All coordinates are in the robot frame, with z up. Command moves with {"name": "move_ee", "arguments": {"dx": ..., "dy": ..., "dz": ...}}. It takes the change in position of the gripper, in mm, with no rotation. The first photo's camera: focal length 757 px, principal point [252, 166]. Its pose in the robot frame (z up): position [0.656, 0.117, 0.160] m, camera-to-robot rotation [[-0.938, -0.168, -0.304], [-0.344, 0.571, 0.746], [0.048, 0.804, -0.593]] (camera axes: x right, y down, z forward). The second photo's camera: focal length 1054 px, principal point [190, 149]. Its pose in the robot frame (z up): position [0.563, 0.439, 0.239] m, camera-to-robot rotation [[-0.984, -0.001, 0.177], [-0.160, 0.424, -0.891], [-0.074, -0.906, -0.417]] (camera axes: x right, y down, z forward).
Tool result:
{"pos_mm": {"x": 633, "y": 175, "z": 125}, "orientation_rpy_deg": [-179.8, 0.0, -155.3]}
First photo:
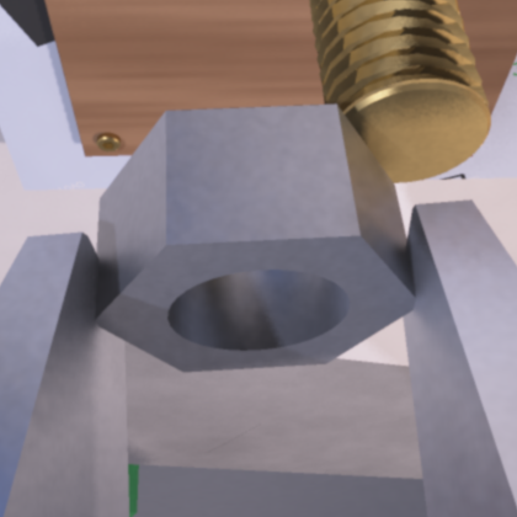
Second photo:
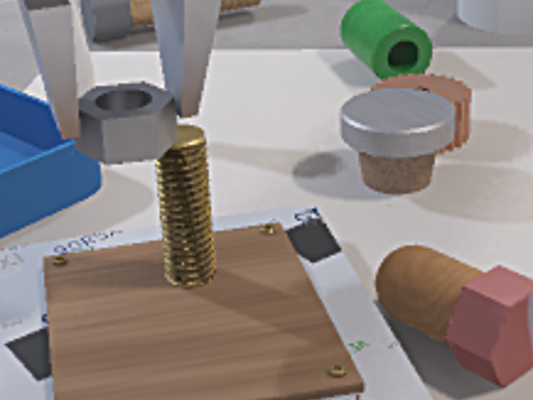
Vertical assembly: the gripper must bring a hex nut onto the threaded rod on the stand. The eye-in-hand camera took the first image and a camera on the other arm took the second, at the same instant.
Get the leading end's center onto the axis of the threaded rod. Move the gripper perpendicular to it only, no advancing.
{"name": "move_ee", "arguments": {"dx": -13, "dy": -10, "dz": 0}}
